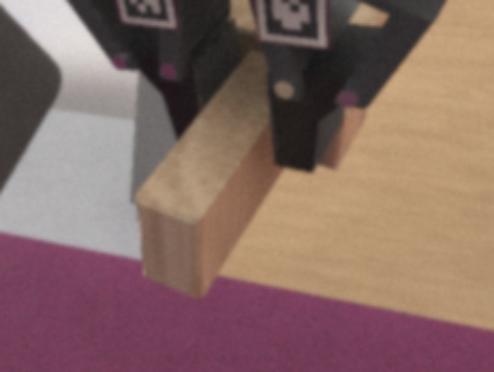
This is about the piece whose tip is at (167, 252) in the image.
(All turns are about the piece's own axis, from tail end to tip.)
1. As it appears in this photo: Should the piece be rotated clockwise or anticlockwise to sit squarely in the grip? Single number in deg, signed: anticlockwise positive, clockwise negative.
8
